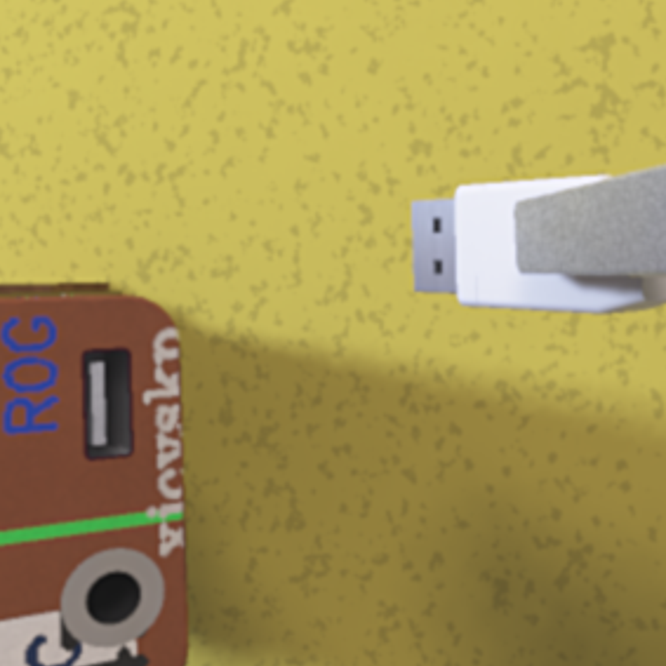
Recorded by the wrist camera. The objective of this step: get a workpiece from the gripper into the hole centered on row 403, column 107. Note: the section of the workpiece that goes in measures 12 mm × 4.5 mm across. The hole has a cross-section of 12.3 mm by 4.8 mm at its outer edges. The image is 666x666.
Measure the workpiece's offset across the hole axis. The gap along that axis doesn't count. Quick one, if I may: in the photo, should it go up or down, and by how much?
Down, 21.2 mm

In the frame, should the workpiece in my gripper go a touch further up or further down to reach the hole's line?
down

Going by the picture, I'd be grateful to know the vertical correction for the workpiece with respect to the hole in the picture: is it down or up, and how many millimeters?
Down, 21.2 mm

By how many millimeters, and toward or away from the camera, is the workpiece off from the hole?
37.3 mm away from the camera.

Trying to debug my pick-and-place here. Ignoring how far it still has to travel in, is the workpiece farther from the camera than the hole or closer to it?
Farther

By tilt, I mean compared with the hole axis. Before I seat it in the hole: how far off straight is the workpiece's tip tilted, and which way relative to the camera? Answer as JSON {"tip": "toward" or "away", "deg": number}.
{"tip": "toward", "deg": 8}

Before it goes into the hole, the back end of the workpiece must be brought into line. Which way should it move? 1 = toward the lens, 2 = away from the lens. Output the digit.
1

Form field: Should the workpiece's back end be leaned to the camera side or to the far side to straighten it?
The back end should be leaned 8° to the camera side.
